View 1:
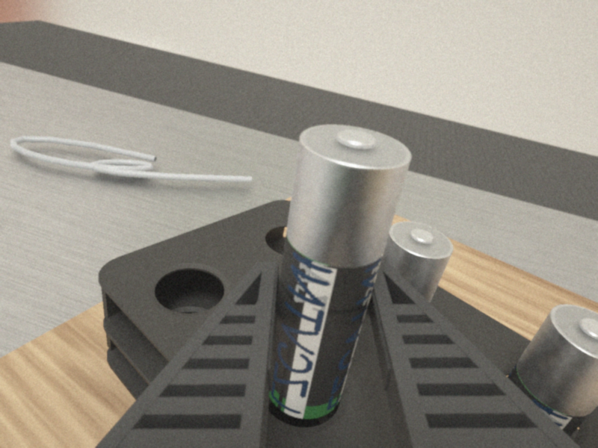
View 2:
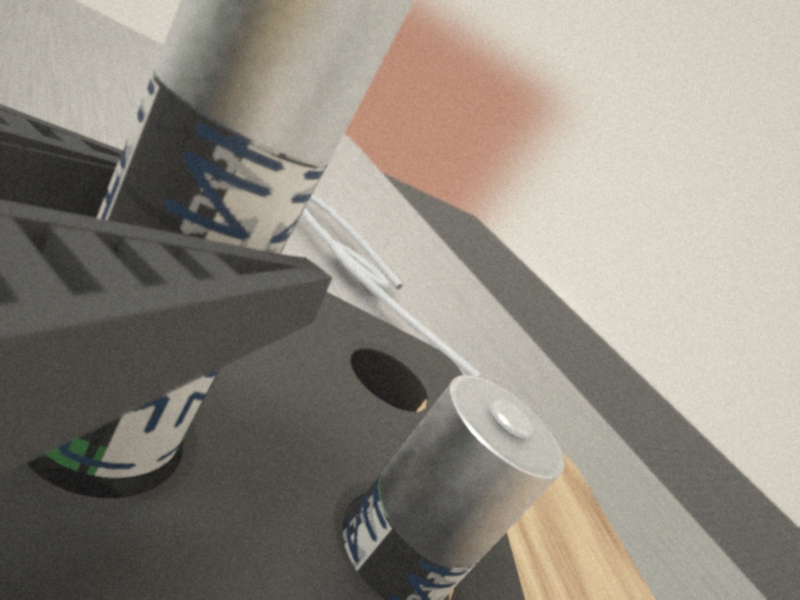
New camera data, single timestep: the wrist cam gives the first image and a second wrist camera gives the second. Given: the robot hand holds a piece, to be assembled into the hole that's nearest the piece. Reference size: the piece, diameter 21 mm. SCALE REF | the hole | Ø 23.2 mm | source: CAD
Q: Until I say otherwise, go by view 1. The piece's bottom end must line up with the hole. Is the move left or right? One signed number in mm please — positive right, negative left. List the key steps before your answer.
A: Tip at (303, 384), hole at (300, 386)
Gap along the axis ≈ 2.2 mm
Pushed straight in, it lands at (302, 389)
Its miss has a component of 2.3 px right
Scale that way ≈ 3.63 px/mm
Offset = 2.3 / 3.63 = 0.6 mm
=> -0.6
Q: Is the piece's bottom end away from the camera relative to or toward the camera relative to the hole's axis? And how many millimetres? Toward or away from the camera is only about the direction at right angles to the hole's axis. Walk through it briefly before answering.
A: View 1: tip at (303, 384), hole at (300, 386)
View 2: tip at (108, 421), hole at (107, 429)
Let g be the gap along the axis, d the offset away from view 1's camera, and s the offset to the right in view 1
s ≈ 0.6 mm
In view 1 it looks 0.8 mm out along the axis: 0.62 g + 0.79 d = 0.8
In view 2 it looks -0.4 mm across the axis (right is positive): 0.91 d + 0.42 s = -0.4
Solving: g = 2.2 mm, d = -0.7 mm
=> 0.7 mm toward
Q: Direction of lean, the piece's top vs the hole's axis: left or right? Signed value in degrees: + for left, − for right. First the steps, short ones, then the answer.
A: Tip at (303, 384)
50 mm back along its center line: (336, 232)
If it were straight, that would be at (344, 233)
The difference has a component of 7.8 px left
At about 4.75 px/mm, that's 7.8 / 4.75 = 1.6 mm
Its top leans asin(1.6 / 50) = 2° that way, so its tip points right
=> 2
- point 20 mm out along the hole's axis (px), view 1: (314, 336)
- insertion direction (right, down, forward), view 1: [-0.17, 0.84, 0.52]
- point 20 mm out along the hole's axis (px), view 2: (158, 326)
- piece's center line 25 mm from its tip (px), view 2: (171, 282)
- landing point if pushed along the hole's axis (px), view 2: (102, 432)
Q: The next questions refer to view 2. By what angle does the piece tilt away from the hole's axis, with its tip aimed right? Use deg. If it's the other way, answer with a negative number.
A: 1
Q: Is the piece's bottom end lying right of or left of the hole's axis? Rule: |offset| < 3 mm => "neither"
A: neither
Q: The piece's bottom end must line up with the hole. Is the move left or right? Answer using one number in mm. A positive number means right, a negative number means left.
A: 0.4
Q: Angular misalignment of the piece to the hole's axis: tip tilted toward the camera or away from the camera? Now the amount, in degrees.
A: 2 degrees toward
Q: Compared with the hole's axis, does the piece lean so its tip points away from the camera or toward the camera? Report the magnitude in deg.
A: 2 degrees toward
